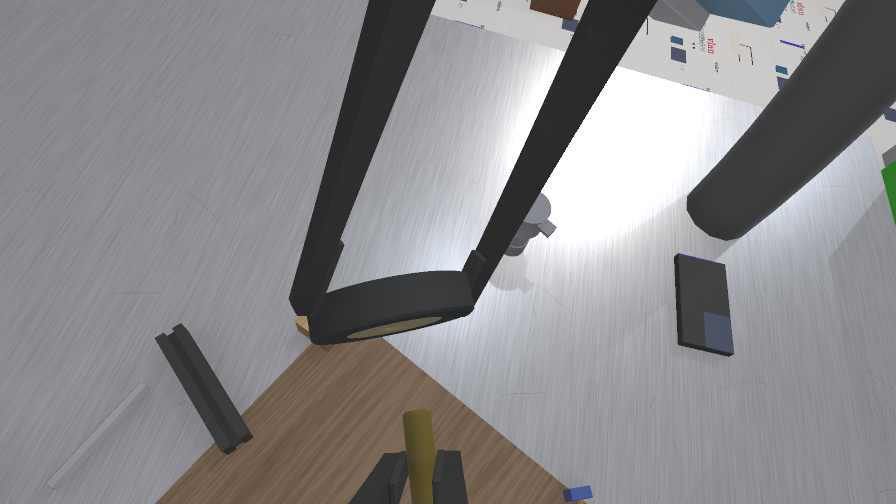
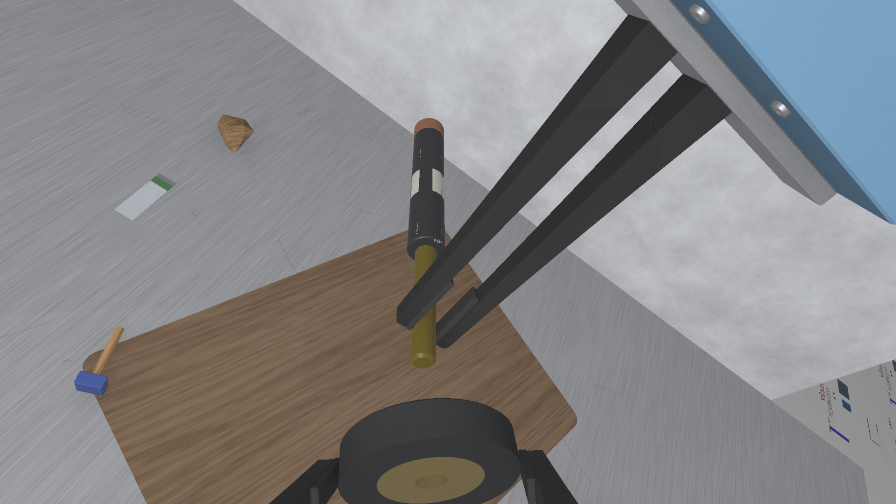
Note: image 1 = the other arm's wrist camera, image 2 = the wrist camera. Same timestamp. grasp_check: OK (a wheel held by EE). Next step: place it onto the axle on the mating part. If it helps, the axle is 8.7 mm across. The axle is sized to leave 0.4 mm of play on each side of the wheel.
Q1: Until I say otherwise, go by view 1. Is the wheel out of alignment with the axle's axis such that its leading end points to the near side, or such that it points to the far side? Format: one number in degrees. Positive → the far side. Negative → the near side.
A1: 4

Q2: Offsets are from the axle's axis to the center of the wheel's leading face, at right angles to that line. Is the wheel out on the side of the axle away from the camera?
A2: Yes

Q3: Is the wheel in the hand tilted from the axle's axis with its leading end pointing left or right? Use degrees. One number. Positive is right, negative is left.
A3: 4
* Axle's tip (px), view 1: (416,410)
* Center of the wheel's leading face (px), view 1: (395,327)
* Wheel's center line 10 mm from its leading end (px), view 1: (389,297)
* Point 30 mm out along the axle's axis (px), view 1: (404,312)
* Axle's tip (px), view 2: (423,363)
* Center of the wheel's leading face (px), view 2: (427,442)
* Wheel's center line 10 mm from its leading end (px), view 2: (430,475)
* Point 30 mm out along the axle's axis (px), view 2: (420,450)
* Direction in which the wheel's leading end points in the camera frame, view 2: [-0.11, -0.69, 0.72]
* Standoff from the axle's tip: 25.8 mm
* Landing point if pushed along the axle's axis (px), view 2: (429,369)
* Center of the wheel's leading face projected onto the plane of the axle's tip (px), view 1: (404,411)
